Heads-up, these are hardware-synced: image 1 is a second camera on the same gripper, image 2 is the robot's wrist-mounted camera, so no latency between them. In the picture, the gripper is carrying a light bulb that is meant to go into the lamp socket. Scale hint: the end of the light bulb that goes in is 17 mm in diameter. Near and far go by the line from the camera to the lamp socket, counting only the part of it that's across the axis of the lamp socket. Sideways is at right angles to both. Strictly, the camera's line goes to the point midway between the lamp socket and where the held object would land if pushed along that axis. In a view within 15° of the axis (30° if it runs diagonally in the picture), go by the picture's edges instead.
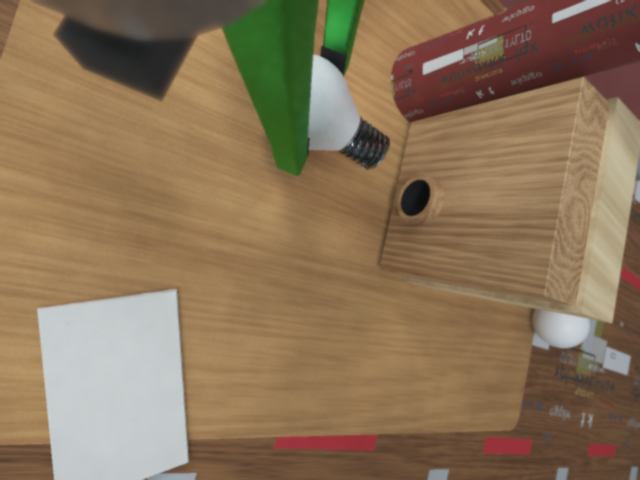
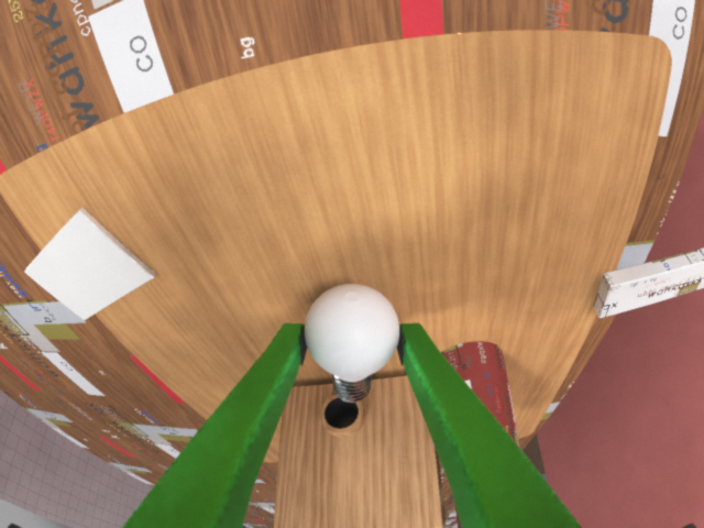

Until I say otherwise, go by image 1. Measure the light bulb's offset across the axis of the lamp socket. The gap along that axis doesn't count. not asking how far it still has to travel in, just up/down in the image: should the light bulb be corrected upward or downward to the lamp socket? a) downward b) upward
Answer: a
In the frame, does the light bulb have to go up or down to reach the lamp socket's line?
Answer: It has to go down in the frame.
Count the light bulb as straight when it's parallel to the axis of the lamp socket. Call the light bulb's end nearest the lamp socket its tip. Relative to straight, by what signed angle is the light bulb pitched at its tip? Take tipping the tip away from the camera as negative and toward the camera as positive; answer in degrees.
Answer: +11°
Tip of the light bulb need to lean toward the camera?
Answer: No
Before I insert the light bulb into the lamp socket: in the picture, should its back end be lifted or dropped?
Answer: Dropped
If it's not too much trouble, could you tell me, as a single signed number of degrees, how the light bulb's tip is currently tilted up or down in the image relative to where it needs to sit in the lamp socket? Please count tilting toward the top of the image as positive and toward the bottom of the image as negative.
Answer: -8°
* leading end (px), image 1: [377, 153]
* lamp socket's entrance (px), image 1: [415, 197]
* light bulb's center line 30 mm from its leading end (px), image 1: [321, 114]
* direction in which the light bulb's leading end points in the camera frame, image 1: [0.80, 0.43, 0.42]
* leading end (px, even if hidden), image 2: [351, 387]
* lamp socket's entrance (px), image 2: [341, 412]
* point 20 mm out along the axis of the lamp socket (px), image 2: [332, 396]
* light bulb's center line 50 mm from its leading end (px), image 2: [351, 308]
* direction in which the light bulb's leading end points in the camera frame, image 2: [0.00, 0.79, 0.62]
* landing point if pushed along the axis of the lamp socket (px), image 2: [362, 411]
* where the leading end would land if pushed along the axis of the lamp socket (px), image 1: [420, 175]
